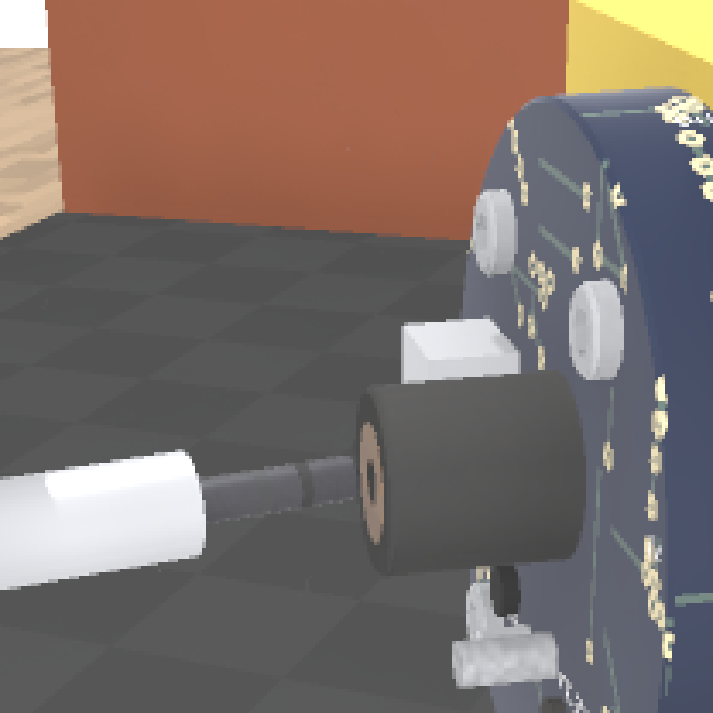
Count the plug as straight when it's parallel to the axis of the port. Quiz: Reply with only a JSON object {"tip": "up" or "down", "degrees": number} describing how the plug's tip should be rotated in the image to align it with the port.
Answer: {"tip": "down", "degrees": 4}
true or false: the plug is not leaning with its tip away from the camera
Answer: false
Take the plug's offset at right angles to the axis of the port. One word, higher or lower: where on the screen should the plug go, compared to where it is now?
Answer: lower
